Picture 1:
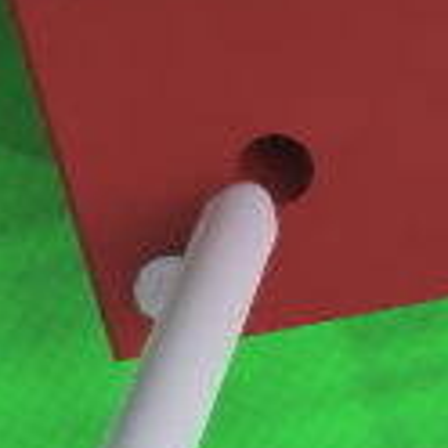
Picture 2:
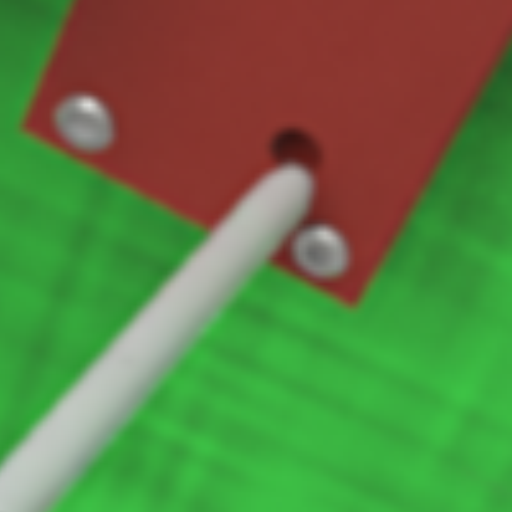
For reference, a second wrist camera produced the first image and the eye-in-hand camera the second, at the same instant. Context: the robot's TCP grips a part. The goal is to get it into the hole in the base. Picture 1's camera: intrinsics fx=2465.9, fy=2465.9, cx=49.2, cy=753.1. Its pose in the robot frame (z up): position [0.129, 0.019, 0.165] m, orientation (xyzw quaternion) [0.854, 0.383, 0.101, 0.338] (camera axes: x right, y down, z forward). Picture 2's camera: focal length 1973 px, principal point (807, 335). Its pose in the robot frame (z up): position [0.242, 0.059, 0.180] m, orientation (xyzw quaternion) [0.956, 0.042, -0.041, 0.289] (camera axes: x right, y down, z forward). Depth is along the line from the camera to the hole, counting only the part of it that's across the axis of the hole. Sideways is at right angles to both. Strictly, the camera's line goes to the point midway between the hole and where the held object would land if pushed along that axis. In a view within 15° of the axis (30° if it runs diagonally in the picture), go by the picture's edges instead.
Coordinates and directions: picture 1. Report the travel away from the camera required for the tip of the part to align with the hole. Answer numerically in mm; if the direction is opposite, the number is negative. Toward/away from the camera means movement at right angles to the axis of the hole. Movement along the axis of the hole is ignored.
-1.8
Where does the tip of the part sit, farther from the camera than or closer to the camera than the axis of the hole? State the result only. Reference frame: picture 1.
Farther
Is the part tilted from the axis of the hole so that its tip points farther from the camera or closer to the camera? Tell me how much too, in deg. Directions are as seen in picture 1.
Farther, 4°
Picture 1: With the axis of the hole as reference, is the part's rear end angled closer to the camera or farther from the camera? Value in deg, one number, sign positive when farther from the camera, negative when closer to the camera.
-4
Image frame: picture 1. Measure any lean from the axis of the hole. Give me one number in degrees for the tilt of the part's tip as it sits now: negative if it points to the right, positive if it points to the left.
-8°
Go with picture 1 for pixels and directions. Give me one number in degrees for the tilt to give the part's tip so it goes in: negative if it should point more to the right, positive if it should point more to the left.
+8°
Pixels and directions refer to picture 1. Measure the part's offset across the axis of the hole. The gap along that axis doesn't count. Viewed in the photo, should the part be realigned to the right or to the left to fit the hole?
Right
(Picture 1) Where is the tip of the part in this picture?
(246, 206)
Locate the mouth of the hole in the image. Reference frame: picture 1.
(274, 170)
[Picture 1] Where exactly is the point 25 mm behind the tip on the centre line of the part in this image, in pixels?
(170, 396)
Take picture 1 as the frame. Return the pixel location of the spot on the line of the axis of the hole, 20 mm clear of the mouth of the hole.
(268, 340)
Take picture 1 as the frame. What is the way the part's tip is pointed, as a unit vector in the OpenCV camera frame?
[0.23, -0.59, 0.78]
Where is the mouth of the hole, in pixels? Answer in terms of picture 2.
(296, 152)
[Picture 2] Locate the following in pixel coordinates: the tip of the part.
(296, 182)
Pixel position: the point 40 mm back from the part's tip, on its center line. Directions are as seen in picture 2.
(58, 452)
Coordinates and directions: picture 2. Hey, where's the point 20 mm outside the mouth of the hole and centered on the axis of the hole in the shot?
(220, 265)
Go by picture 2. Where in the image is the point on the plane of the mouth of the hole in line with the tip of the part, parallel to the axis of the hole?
(301, 175)
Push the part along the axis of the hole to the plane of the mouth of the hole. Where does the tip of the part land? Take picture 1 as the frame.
(247, 196)
